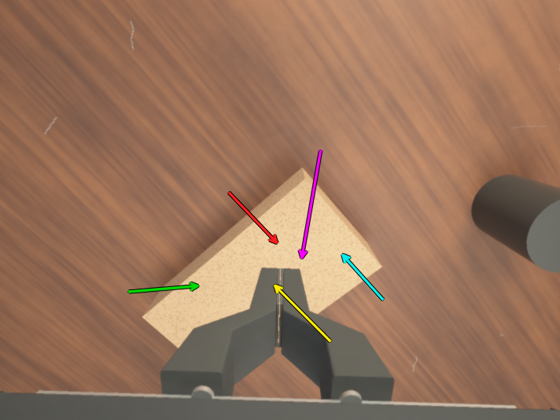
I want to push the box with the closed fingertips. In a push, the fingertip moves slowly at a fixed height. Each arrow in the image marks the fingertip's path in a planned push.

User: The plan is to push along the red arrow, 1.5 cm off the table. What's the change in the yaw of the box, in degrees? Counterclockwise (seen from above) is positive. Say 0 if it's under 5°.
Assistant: -23
